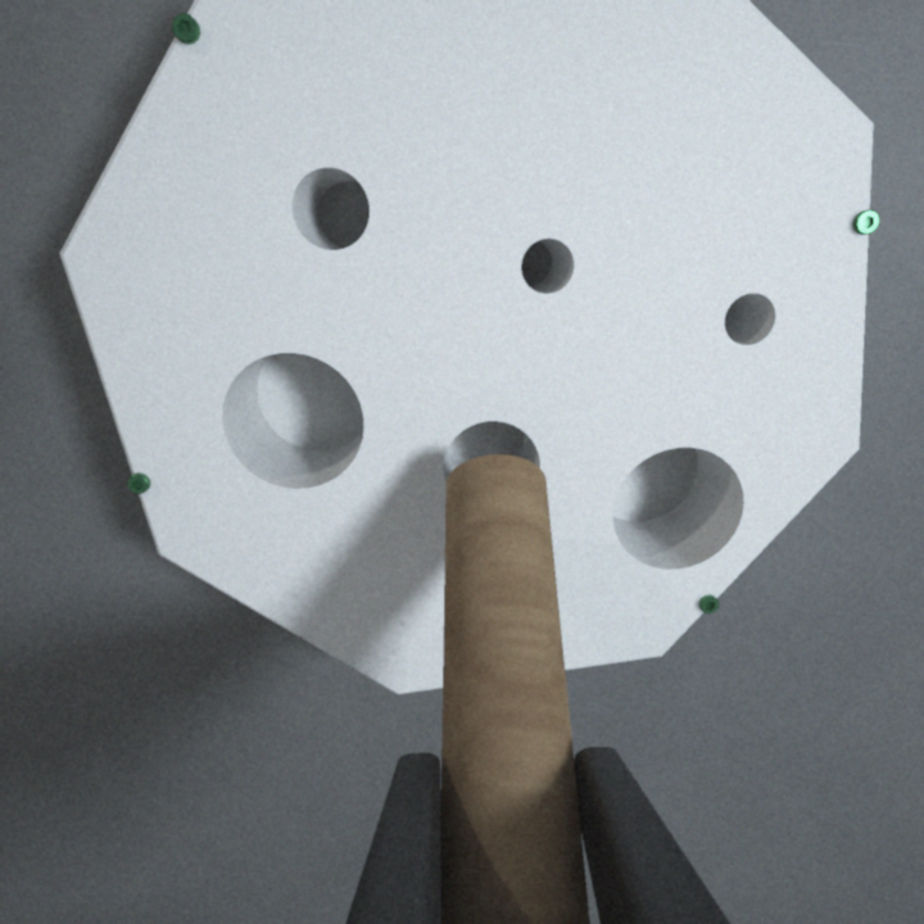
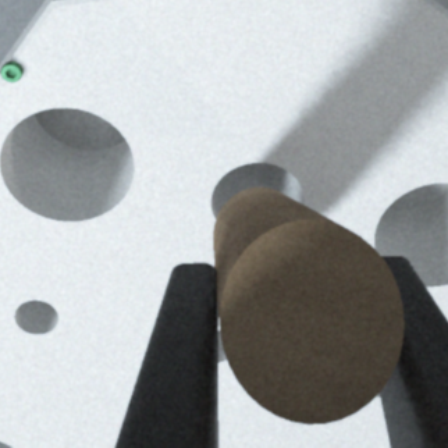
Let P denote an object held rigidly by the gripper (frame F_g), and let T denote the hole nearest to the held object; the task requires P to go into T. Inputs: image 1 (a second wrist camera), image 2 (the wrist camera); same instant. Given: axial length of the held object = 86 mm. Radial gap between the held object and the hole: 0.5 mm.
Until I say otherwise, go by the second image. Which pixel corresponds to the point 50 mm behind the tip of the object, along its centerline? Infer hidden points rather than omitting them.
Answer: [281, 271]
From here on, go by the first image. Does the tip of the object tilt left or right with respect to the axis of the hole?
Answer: Right
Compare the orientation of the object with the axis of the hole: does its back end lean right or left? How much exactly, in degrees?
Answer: Left, 9°
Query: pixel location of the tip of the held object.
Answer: [496, 485]
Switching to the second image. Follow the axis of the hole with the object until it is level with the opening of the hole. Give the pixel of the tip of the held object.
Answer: [257, 202]
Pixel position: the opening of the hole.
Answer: [257, 202]
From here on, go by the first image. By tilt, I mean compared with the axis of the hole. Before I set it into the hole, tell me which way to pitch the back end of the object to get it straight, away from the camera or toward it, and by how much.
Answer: Toward the camera by 33°
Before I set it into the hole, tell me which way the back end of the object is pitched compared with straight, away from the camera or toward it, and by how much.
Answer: Away from the camera by 33°
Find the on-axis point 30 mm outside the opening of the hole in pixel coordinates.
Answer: [502, 515]
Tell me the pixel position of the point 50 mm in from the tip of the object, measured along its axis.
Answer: [505, 710]
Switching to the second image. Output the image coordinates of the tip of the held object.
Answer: [260, 237]
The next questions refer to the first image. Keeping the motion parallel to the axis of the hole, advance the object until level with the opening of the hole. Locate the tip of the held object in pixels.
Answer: [491, 467]
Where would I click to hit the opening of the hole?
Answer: [491, 468]
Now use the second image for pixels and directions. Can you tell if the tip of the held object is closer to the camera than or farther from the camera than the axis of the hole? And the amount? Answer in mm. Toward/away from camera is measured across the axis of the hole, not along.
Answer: Farther, 0.1 mm
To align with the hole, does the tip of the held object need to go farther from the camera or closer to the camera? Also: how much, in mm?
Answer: Closer, 0.1 mm
